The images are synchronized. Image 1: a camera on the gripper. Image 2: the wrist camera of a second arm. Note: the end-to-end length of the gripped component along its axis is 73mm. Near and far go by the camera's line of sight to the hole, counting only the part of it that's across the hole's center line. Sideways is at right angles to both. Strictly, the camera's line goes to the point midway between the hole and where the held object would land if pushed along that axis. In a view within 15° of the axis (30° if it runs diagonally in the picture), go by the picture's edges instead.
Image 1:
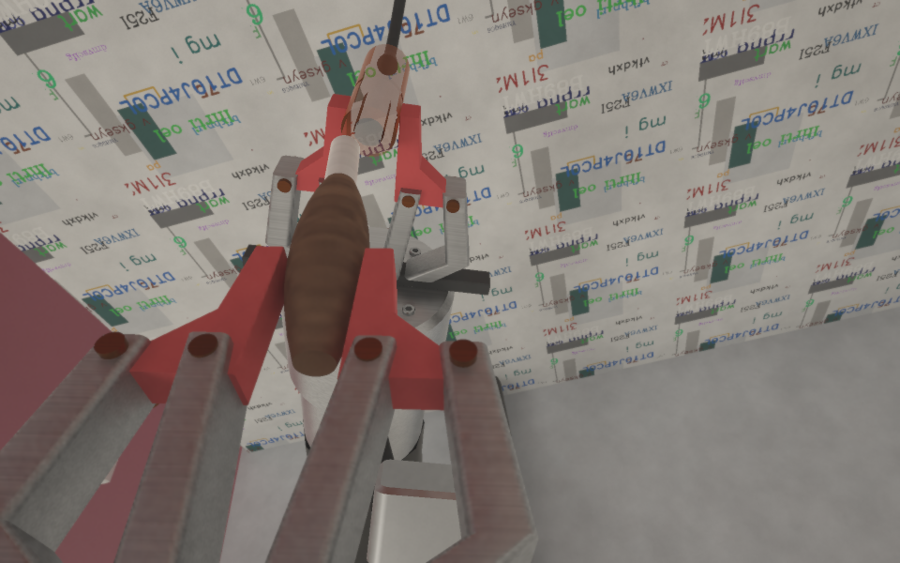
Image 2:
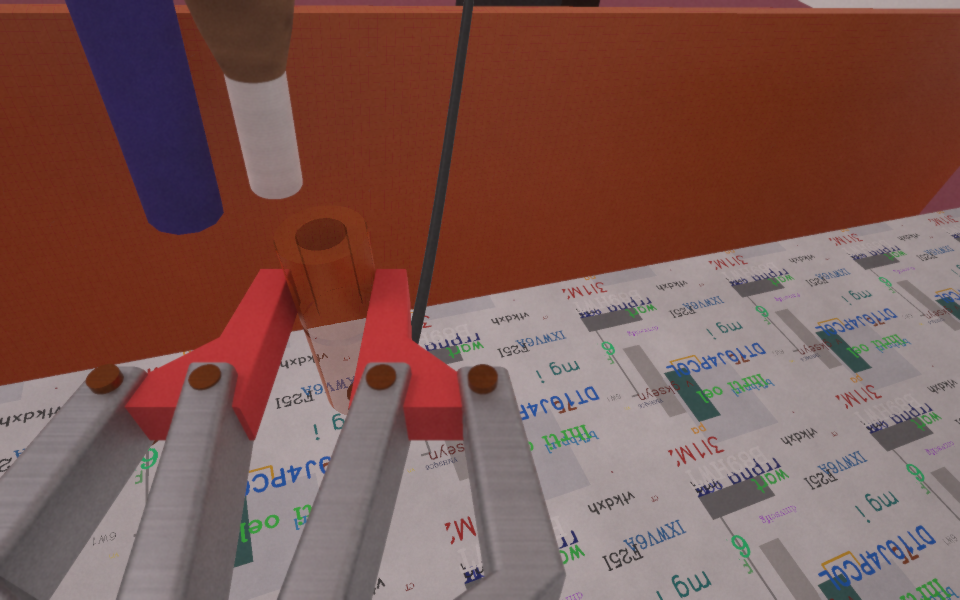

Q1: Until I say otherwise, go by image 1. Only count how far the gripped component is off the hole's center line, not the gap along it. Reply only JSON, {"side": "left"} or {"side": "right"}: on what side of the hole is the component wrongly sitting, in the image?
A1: {"side": "left"}
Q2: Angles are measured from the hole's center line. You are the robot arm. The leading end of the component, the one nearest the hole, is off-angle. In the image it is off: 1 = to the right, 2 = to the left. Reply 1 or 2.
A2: 2
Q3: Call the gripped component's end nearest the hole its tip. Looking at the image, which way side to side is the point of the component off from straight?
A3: Left
